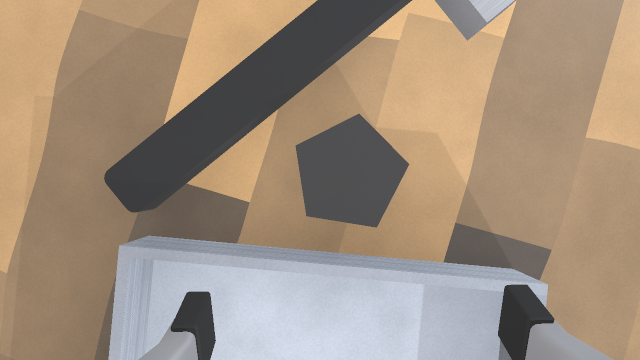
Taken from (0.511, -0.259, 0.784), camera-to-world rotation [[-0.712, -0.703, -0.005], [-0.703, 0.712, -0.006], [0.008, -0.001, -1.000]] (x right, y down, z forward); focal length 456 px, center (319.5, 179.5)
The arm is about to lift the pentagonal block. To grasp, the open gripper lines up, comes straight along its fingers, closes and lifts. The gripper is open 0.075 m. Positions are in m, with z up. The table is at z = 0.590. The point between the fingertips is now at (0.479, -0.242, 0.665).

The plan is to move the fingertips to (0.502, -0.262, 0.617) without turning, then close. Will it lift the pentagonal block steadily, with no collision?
No.
